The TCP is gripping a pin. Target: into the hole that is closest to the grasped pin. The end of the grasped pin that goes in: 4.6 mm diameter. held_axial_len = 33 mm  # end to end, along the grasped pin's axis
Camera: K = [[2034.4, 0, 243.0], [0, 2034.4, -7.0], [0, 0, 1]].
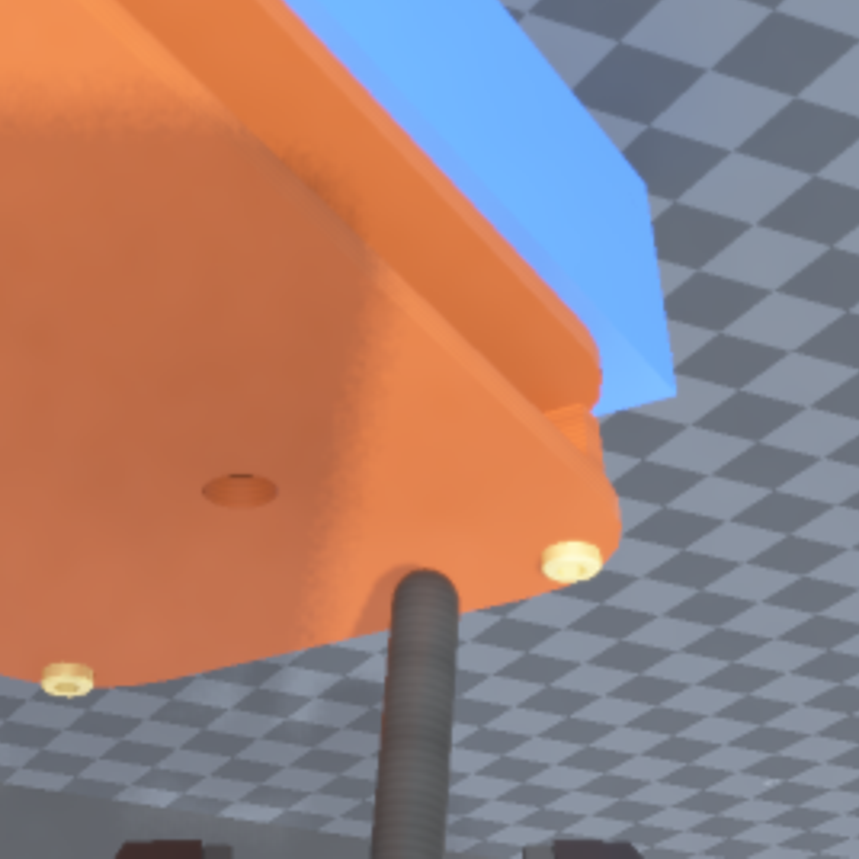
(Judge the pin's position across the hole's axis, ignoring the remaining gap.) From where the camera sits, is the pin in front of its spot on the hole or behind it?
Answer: behind

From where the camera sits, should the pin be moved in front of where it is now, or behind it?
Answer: in front

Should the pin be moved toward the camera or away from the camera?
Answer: toward the camera

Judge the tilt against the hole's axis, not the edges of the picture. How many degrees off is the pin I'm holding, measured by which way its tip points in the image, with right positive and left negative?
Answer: 7°

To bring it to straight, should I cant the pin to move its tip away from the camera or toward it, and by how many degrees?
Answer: Tip toward the camera, 4°

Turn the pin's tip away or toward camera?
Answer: toward

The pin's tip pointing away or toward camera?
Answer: away

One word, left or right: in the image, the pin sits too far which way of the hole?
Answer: right

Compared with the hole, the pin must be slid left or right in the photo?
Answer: Left
